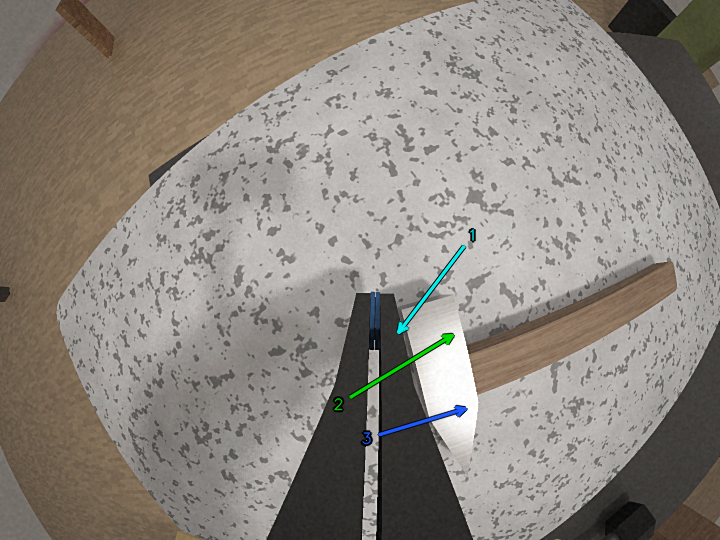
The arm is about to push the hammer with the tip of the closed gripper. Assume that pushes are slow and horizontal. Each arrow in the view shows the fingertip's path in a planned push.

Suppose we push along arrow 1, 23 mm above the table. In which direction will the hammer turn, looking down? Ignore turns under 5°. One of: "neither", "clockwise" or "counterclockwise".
counterclockwise
